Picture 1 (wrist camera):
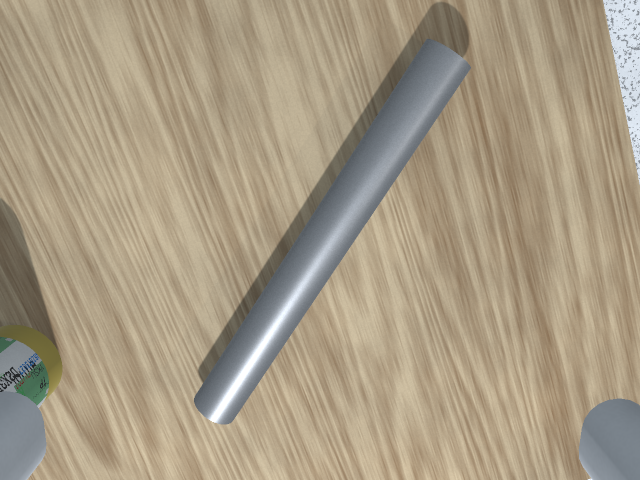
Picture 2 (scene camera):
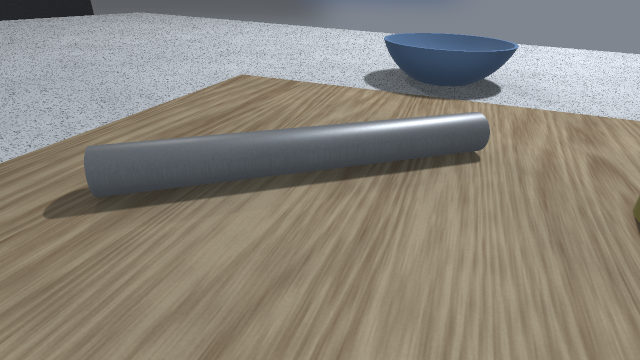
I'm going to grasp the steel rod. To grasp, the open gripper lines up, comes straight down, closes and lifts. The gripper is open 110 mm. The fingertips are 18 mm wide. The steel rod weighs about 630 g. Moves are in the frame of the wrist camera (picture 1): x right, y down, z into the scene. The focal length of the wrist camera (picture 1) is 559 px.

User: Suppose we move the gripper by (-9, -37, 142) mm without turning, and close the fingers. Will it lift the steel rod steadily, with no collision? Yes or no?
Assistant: No

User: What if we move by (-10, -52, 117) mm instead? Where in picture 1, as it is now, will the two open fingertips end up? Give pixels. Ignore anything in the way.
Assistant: (160, 209) and (423, 212)

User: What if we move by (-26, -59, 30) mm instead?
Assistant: (3, 164) and (424, 170)
